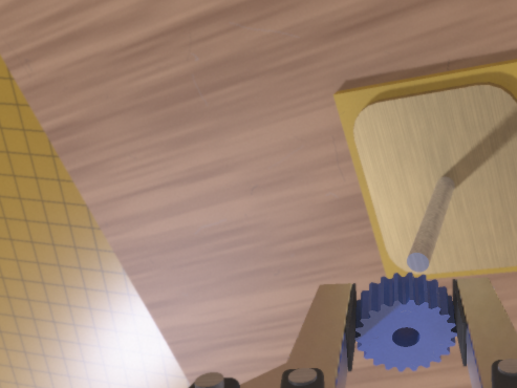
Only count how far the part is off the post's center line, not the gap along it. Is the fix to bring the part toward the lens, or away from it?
Toward the lens, 2 mm.
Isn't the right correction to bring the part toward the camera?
Yes
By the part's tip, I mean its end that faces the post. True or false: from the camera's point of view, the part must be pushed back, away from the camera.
False
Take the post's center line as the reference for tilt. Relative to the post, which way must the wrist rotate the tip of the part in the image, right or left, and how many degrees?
Right, 16 degrees
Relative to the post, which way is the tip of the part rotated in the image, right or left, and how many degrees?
Left, 16 degrees
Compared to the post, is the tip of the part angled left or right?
Left.
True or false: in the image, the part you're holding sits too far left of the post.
False
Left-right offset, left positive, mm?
-1 mm
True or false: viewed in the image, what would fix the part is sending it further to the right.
False
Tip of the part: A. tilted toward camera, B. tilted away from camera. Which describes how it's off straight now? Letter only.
A
